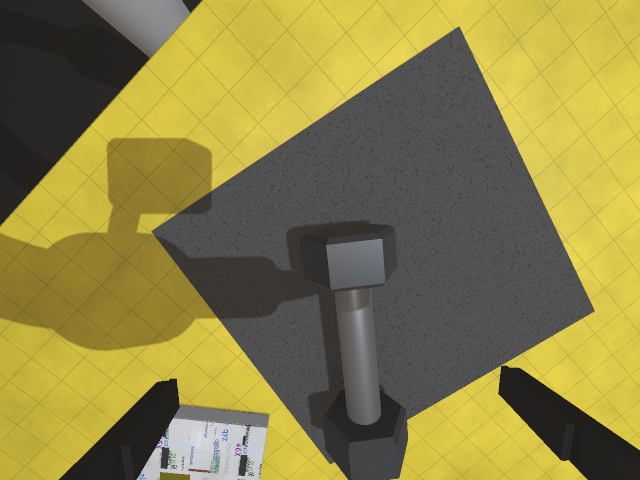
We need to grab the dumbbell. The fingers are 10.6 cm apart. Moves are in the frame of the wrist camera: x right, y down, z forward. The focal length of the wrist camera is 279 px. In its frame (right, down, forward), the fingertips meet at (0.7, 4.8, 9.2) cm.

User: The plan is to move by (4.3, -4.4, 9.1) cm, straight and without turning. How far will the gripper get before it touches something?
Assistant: About 9.8 cm

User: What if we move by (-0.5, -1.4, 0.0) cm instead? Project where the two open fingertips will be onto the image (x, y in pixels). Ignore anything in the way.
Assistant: (163, 347) and (484, 336)

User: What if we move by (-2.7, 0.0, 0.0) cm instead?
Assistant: (94, 392) and (417, 379)

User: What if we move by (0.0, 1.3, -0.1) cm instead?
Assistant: (177, 432) and (500, 418)
